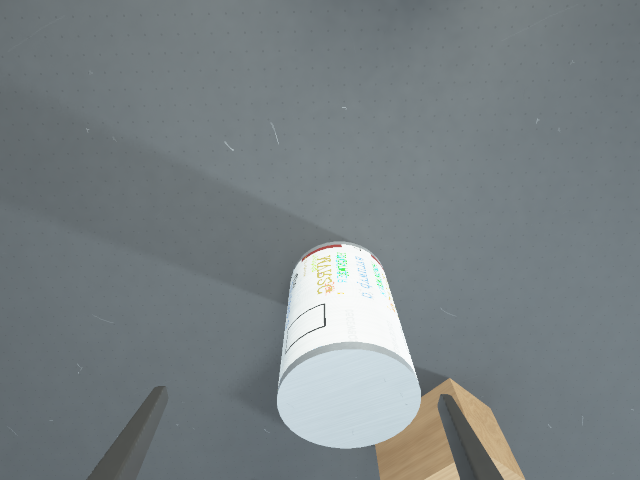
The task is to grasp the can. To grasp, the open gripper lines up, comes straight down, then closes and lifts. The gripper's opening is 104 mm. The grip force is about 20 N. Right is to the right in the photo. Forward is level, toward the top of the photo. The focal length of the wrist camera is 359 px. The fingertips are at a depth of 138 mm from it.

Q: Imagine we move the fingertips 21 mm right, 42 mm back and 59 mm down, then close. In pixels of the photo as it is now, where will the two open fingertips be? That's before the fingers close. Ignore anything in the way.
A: (255, 358) and (433, 364)

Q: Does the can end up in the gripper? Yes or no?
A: Yes

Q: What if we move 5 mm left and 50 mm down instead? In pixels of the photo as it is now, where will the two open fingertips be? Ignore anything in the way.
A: (195, 309) and (400, 316)
